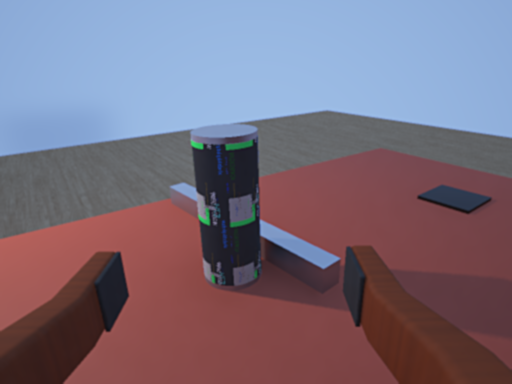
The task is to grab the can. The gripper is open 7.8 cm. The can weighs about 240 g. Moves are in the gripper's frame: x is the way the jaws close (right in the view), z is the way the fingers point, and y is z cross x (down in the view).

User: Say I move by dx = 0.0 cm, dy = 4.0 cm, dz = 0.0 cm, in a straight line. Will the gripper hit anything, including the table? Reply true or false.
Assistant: false

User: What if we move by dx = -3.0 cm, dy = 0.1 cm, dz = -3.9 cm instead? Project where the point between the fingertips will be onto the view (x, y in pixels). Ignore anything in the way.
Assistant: [107, 368]

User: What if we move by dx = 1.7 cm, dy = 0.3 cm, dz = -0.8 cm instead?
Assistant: [283, 292]

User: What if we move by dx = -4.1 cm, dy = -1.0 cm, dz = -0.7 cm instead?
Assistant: [107, 260]
